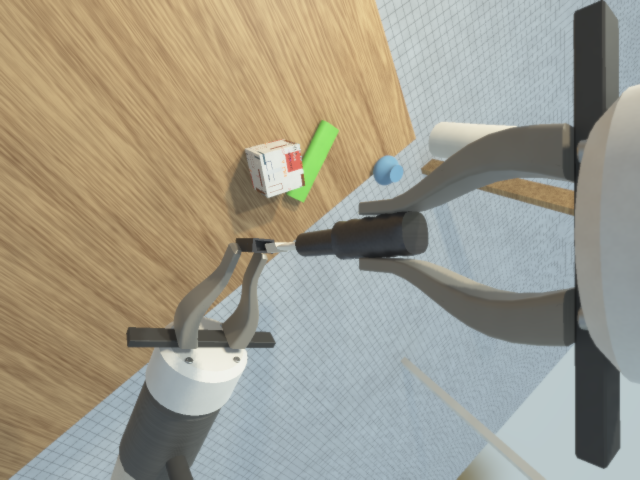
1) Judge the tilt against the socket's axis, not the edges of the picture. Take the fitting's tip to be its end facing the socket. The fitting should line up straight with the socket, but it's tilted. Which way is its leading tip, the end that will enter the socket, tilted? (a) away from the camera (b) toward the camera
b
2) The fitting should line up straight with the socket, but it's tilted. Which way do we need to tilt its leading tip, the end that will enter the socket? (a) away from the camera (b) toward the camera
a
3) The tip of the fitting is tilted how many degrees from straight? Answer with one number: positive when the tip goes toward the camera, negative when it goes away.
+8°
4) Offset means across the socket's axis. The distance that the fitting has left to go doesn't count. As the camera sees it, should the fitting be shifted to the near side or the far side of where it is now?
the far side
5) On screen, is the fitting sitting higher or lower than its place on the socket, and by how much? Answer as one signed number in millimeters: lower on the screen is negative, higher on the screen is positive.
-1.2 mm
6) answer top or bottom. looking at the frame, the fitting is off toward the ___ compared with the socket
bottom
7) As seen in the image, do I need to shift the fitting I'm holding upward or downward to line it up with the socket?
upward
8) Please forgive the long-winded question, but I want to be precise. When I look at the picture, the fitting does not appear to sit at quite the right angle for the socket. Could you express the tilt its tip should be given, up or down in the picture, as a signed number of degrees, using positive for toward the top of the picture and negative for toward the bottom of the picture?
+5°
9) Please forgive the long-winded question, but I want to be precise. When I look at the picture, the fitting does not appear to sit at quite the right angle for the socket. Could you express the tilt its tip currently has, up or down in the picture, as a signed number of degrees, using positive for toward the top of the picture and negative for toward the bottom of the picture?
-5°
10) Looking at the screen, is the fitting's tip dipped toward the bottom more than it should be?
Yes
